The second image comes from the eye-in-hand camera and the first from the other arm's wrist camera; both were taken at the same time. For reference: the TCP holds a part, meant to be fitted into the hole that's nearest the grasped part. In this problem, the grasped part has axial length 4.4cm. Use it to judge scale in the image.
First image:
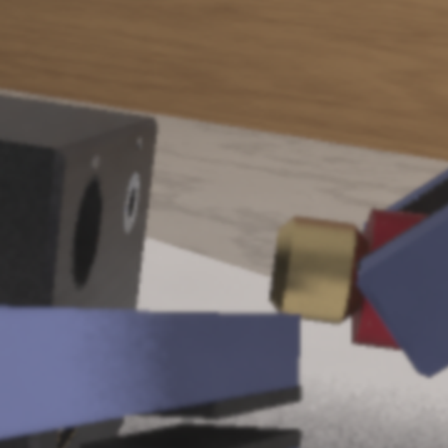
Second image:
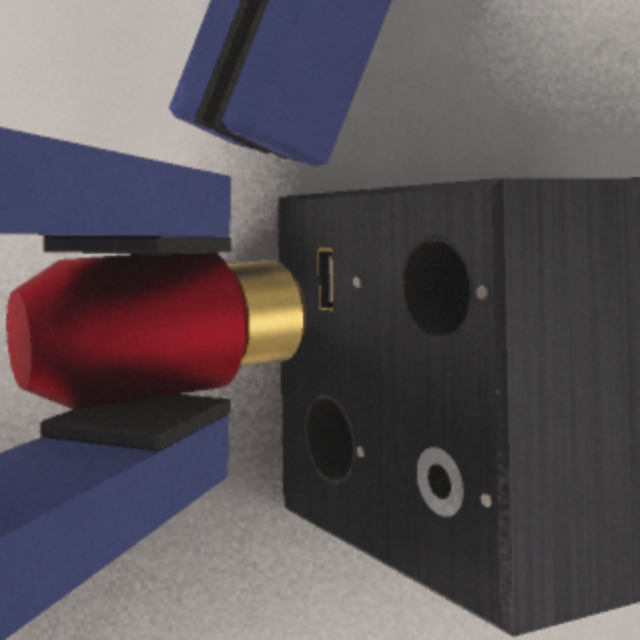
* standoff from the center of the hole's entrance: 29 mm

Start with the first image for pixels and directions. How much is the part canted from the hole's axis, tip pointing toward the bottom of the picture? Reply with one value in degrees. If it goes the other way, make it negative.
+1
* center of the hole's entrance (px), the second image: x=435, y=288
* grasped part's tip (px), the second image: x=287, y=309
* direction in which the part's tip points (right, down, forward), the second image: [0.91, -0.06, 0.40]
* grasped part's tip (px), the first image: x=273, y=264
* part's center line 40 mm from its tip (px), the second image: x=47, y=336
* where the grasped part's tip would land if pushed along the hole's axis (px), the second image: x=432, y=299
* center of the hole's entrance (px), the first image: x=87, y=232
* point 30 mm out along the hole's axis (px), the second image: x=287, y=296

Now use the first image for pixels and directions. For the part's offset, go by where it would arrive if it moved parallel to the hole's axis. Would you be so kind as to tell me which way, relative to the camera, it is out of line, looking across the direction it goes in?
Away from the camera

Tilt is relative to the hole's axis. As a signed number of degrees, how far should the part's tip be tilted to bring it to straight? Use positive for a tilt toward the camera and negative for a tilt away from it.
-2°
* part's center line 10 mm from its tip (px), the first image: x=336, y=272

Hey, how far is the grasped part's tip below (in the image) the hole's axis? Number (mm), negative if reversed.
0
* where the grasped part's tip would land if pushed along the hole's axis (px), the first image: x=90, y=235
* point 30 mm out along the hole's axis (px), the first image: x=276, y=262
